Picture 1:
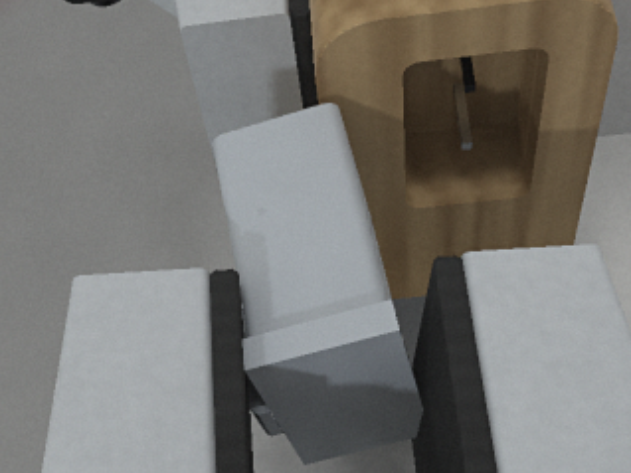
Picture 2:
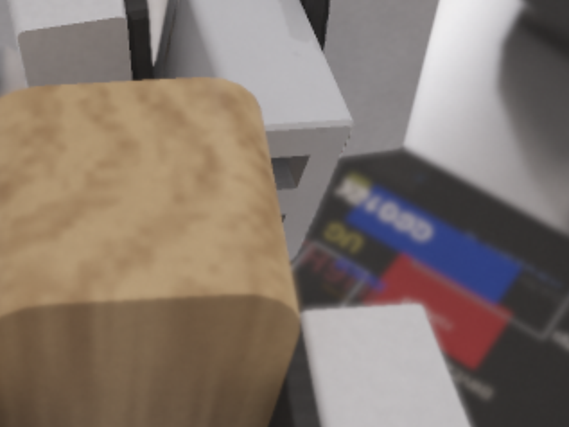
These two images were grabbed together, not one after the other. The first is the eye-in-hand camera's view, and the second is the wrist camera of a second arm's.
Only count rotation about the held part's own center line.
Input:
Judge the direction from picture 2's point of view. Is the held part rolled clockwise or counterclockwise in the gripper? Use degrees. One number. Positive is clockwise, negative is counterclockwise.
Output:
12
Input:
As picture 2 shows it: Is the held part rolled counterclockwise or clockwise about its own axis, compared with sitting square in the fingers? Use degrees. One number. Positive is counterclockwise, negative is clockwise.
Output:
-12
